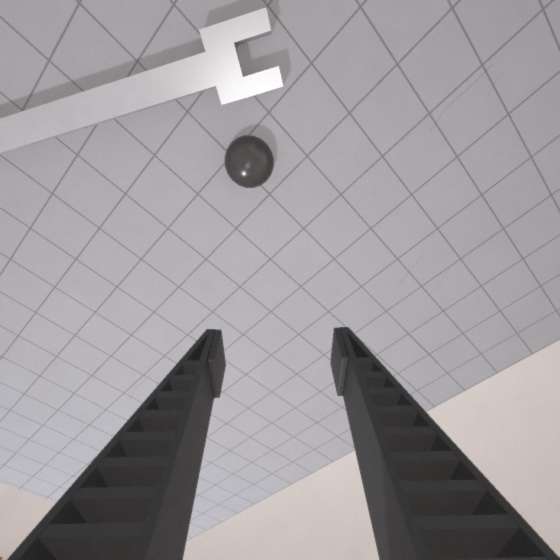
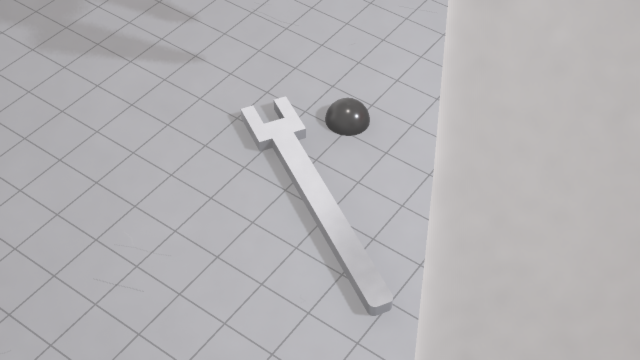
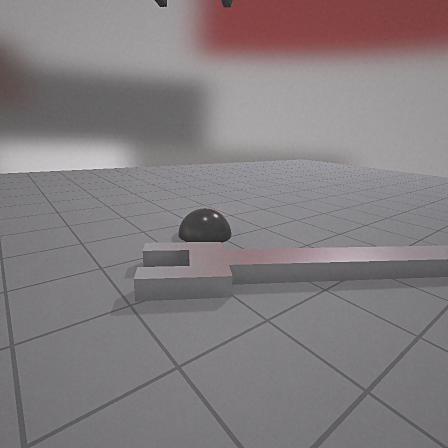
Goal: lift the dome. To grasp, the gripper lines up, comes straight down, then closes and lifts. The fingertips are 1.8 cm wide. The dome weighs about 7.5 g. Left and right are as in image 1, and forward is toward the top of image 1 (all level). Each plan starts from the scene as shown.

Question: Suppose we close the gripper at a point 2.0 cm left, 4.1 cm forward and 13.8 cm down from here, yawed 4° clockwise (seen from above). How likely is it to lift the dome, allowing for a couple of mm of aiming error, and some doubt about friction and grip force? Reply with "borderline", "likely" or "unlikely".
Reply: unlikely

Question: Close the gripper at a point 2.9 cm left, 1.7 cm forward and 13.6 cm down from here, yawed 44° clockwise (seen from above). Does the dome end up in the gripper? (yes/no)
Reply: no

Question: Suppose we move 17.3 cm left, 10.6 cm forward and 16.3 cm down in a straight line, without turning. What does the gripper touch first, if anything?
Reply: The wrench
